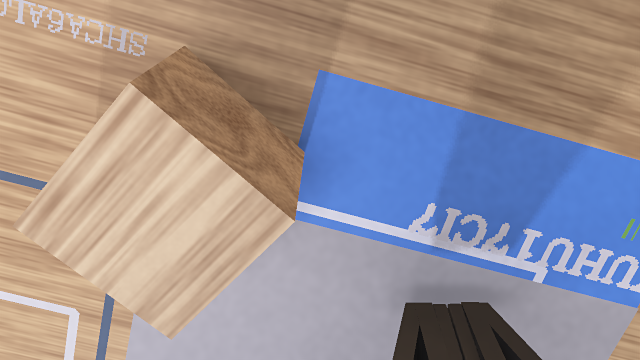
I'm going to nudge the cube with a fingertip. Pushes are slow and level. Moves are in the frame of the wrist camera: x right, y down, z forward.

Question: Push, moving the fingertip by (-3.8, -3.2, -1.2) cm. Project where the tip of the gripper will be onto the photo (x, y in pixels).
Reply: (224, 147)

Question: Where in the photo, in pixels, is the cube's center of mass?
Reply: (178, 184)

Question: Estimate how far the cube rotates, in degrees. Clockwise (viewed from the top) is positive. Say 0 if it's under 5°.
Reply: -41

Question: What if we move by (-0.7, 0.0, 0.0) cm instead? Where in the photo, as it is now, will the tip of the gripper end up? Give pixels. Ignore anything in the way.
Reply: (405, 325)
